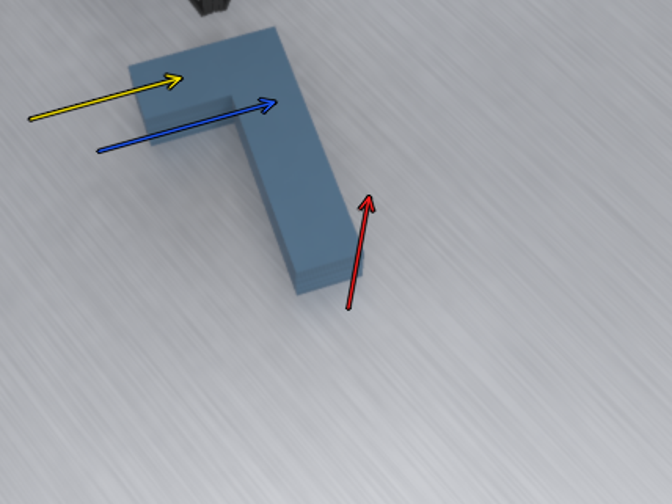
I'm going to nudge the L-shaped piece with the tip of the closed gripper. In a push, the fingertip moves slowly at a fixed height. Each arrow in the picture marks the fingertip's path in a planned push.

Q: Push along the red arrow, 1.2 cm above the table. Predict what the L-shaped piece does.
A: It slides, and turns counterclockwise by about 15° (seen from above).
